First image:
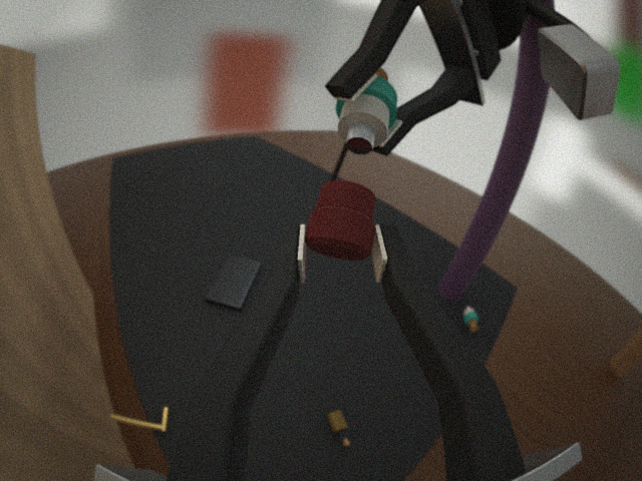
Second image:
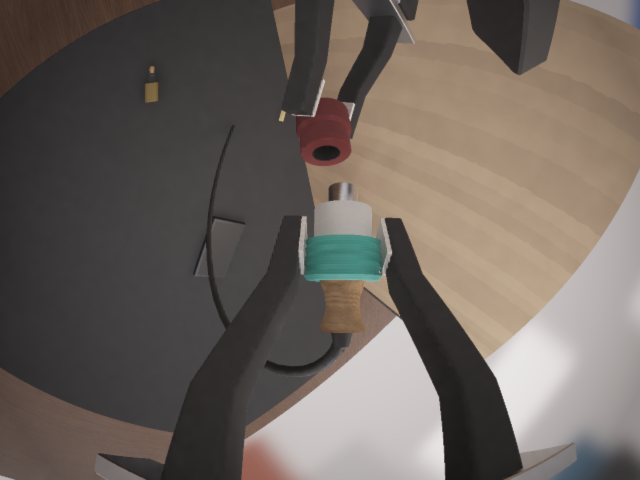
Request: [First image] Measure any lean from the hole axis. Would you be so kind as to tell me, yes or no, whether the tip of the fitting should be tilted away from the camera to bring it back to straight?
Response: Yes
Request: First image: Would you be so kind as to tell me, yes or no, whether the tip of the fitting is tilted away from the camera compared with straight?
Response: No
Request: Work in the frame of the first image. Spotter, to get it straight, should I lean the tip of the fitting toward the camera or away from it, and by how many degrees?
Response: Away from the camera, 6.0°
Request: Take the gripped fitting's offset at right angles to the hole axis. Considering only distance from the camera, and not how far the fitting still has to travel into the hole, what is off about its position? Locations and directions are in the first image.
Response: It is too close to the camera
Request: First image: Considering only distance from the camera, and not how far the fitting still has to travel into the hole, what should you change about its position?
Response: Move it farther from the camera
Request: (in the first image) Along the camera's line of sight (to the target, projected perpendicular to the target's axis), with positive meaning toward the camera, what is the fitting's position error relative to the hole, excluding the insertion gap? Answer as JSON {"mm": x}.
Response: {"mm": 6.4}
